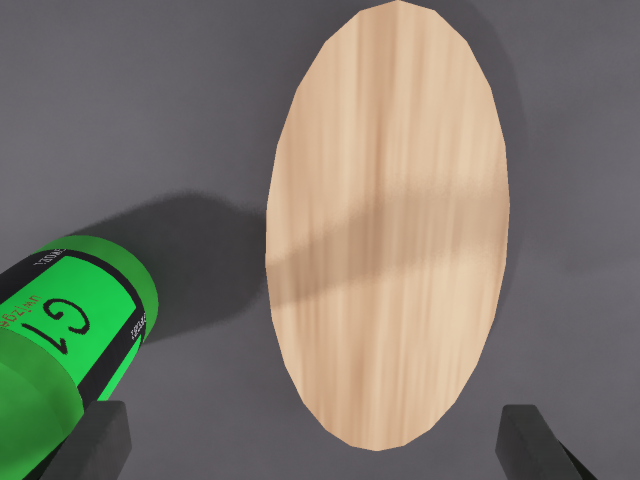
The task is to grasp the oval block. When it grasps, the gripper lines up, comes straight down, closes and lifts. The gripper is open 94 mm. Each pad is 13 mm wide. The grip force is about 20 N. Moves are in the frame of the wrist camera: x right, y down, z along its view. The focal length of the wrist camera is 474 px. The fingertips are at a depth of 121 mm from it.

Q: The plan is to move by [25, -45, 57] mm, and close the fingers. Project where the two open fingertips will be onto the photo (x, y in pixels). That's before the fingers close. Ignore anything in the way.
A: [257, 247] and [508, 250]

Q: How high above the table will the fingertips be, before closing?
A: 9 mm

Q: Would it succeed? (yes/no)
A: yes

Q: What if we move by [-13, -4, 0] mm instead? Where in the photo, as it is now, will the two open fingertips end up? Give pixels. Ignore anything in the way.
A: [78, 409] and [447, 413]

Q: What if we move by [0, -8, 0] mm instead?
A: [129, 391] and [498, 395]

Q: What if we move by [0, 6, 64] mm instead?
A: [195, 375] and [436, 377]
